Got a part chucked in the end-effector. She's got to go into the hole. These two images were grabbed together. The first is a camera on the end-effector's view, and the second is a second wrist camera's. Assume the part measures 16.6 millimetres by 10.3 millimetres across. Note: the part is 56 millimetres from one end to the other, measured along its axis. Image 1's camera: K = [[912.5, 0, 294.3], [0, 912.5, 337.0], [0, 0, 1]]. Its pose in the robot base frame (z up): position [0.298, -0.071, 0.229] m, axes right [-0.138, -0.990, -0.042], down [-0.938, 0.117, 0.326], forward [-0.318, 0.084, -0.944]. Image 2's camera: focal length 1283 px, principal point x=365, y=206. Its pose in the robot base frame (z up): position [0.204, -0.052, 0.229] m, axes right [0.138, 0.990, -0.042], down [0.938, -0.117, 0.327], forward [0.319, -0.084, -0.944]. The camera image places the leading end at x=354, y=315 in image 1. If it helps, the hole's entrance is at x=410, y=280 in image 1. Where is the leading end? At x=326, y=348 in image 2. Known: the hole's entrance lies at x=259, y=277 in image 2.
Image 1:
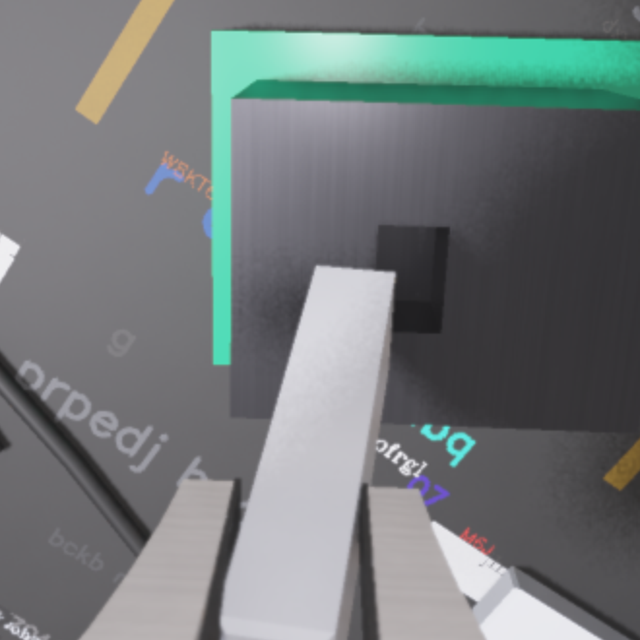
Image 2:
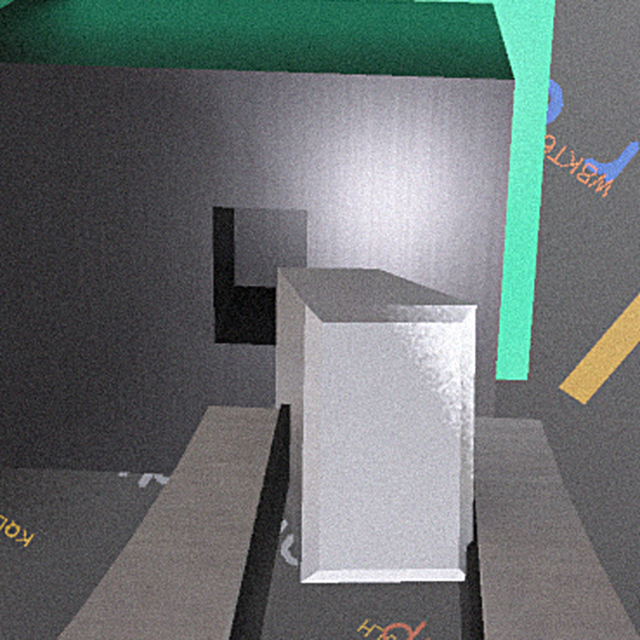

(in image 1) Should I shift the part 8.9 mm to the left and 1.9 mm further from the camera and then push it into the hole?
No. That move goes the wrong way. Tilt the part's tail end 12° to the right and 18° nearer to the camera, pivoting on its leading end. Move the part 8.9 mm to the right and 1.9 mm further from the camera. Then push it straight in.
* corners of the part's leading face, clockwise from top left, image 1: x=324, y=268, x=387, y=274, x=382, y=359, x=324, y=353
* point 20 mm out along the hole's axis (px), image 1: x=421, y=319
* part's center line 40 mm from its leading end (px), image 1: x=305, y=546
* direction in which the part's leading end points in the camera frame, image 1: [0.18, -0.62, 0.77]
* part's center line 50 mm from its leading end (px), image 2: x=379, y=429
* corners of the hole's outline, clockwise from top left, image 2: x=212, y=206, x=307, y=209, x=306, y=346, x=214, y=343
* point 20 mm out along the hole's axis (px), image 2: x=236, y=352
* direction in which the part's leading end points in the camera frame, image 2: [-0.10, 0.01, 1.00]
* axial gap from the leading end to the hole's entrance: 18.6 mm
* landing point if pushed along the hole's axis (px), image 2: x=337, y=279
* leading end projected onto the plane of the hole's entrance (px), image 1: x=352, y=279
